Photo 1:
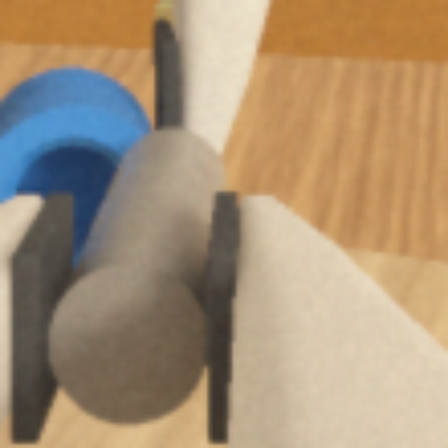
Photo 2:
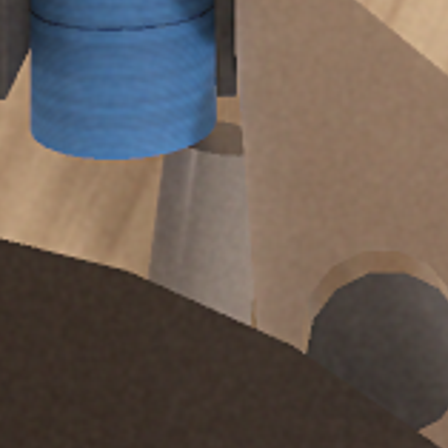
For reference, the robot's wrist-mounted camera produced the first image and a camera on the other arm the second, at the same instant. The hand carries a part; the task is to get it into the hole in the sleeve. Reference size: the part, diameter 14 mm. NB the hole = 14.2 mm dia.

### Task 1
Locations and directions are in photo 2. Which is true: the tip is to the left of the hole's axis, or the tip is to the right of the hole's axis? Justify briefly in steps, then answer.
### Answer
Tip at [219, 136], hole at [123, 121]
Gap along the axis ≈ 1.3 mm
Pushed straight in, it lands at [218, 127]
Its miss has a component of 95.0 px to the right
Scale that way ≈ 7.56 px/mm
Offset = 95.0 / 7.56 = 12.6 mm
Answer: right

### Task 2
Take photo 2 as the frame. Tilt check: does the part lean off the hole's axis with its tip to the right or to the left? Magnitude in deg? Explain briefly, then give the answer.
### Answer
Tip at [219, 136]
10 mm back along its center line: [208, 217]
If it were straight, that would be at [219, 215]
The difference has a component of 11.2 px to the left
At about 7.67 px/mm, that's 11.2 / 7.67 = 1.5 mm
Its tail end leans asin(1.5 / 10) = 9° that way, so its tip points to the right
Answer: 9° right

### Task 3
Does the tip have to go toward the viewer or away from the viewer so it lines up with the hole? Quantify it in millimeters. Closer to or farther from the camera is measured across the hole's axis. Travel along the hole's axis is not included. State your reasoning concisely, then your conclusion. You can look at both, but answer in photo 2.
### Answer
Photo 2: tip at [219, 136], hole at [123, 121]
Photo 1: tip at [171, 182], hole at [71, 203]
Let g be the gap along the axis, d the offset away from photo 2's camera, and s the offset to the right in photo 2
s ≈ 12.6 mm
In photo 2 it looks 2.4 mm out along the axis: 0.94 g - 0.34 d + 0.01 s = 2.4
In photo 1 it looks -1.4 mm out along the axis: 0.3 g + 0.95 d + 0.09 s = -1.4
Solving: g = 1.3 mm, d = -3.1 mm
Answer: 3.1 mm away

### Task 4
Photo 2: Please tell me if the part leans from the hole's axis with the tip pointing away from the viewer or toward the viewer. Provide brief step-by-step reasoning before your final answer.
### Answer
Tip at [219, 136]
10 mm back along its center line: [208, 217]
If it were straight, that would be at [219, 215]
The difference has a component of 2.4 px toward the viewer
At about 3.61 px/mm, that's 2.4 / 3.61 = 0.7 mm
Its tail end leans asin(0.7 / 10) = 4° that way, so its tip points away from the viewer
Answer: away
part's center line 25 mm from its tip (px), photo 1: [158, 233]
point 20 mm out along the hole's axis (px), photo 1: [74, 257]
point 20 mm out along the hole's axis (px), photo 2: [124, 276]
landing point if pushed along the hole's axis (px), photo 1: [170, 180]
